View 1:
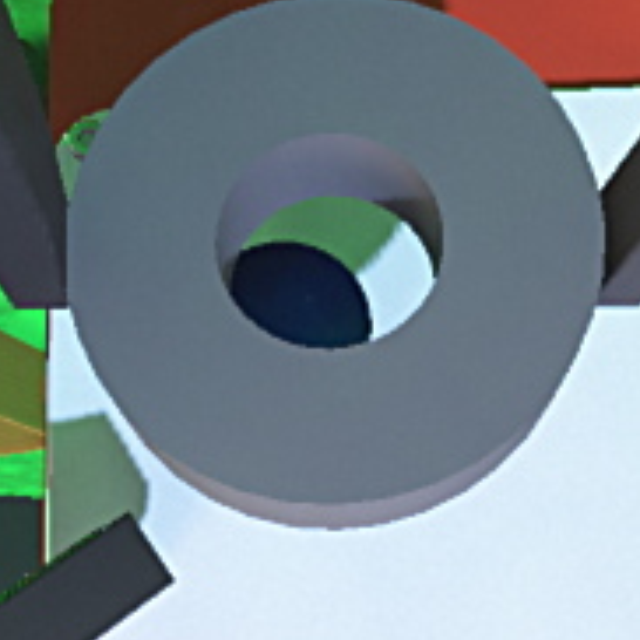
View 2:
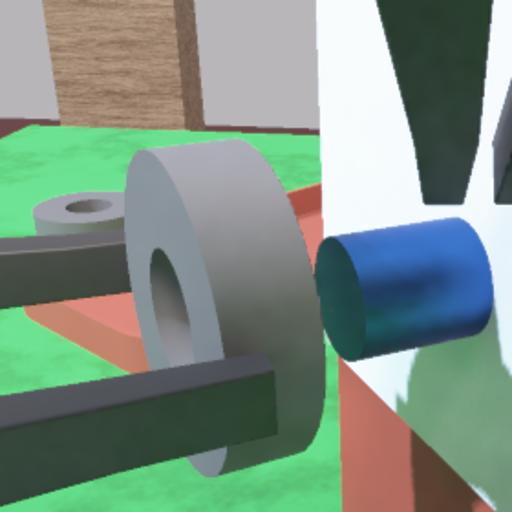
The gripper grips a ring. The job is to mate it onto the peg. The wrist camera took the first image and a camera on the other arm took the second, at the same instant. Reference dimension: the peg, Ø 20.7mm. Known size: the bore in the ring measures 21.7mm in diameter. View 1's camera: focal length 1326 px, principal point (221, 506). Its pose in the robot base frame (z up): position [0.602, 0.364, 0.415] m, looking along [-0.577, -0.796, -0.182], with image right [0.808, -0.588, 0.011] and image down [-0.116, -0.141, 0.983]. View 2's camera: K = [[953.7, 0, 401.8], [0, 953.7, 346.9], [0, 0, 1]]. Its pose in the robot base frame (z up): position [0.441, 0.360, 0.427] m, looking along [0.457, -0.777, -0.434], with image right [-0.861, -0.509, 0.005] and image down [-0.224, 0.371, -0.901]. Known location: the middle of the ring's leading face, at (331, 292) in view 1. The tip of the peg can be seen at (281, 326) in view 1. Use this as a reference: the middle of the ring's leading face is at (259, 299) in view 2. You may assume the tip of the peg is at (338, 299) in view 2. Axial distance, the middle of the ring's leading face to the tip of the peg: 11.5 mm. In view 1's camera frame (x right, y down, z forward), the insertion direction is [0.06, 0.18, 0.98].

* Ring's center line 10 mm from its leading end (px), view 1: (329, 257)
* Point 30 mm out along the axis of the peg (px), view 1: (276, 224)
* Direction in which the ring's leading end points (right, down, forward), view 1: [0.10, 0.18, 0.98]
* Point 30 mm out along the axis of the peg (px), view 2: (153, 334)
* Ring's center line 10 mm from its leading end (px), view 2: (199, 311)
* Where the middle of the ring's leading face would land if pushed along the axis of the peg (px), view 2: (325, 287)
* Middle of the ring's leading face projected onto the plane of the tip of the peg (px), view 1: (329, 326)
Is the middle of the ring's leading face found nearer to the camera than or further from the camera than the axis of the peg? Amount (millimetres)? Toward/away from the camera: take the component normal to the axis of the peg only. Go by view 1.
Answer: 0.0 mm
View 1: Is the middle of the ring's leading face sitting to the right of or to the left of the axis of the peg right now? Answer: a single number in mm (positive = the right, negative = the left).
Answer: +5.4
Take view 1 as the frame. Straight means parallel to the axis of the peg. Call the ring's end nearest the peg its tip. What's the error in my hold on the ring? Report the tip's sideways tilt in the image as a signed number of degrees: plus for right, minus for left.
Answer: 2°
